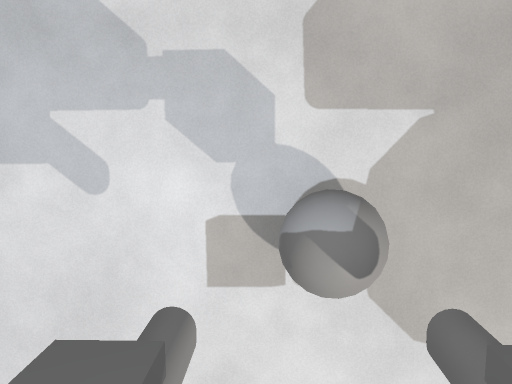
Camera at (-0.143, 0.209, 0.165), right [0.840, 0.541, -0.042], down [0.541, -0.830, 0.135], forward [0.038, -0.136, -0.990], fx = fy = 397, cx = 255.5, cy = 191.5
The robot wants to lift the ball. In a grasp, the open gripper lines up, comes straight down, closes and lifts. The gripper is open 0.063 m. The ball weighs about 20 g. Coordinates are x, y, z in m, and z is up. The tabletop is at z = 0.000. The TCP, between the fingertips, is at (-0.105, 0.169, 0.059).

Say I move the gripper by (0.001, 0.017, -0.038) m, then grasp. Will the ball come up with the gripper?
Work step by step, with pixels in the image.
Open fingertips: (242, 247) and (414, 247)
Their height above the table: 0.021 m
Way in: clear.
The fingers overlap it by 0.019 m from their tips.
Width at the pads: 0.038 m
Once gripped, the pads press on it about 10° from head-on.
Weight: about 20 g
Center of mass: (332, 242), 0.002 m horizontally from the middle of where it's gripped
The pads can hold that.
Answer: Yes
